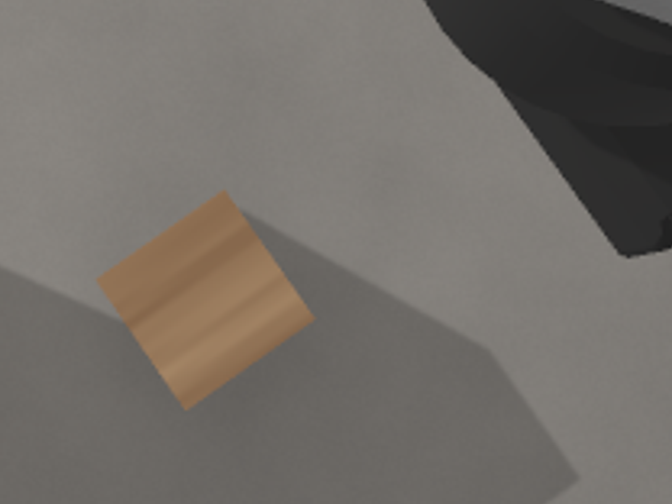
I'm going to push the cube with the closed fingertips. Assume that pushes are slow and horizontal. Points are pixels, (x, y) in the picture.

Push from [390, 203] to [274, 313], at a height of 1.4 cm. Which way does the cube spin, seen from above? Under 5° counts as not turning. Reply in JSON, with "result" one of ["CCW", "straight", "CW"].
{"result": "CW"}
